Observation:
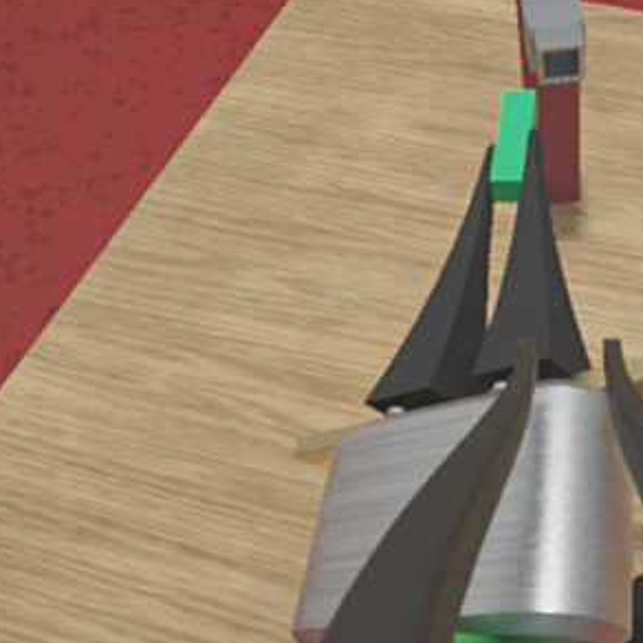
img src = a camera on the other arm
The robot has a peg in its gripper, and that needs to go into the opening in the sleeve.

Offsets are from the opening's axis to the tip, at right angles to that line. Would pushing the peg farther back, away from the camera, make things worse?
Yes
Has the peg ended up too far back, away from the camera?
Yes
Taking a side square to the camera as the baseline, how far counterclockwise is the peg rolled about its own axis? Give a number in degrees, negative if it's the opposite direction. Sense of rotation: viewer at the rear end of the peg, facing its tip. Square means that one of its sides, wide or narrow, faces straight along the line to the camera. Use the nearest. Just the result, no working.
10.9
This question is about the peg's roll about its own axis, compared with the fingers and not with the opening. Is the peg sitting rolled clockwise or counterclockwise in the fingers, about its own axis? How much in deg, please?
28.4° clockwise
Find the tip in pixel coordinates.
[520, 101]
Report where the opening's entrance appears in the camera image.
[561, 65]
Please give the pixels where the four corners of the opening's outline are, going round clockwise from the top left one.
[542, 53], [579, 48], [579, 77], [544, 81]
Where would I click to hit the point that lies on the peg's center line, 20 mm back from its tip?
[515, 142]
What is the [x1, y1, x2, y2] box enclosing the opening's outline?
[542, 48, 579, 81]
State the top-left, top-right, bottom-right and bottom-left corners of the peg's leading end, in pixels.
[503, 90], [534, 90], [537, 113], [506, 113]
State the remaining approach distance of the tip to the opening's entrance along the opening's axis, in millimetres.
3.2 mm
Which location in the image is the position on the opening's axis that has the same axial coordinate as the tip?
[563, 71]
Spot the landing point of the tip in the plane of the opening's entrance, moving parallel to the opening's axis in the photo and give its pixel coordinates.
[519, 95]
